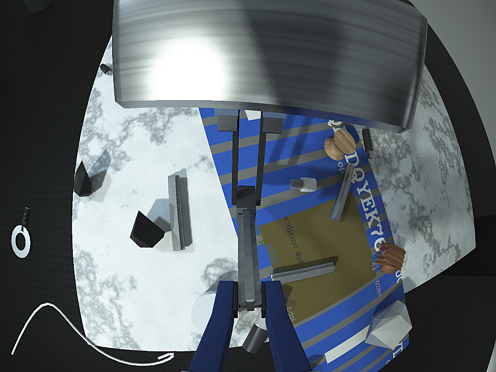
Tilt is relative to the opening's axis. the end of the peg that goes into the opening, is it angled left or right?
left
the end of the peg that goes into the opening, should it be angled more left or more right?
right
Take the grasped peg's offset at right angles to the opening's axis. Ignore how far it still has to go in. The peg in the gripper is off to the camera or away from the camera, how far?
To the camera, 4 mm.
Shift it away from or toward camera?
Away
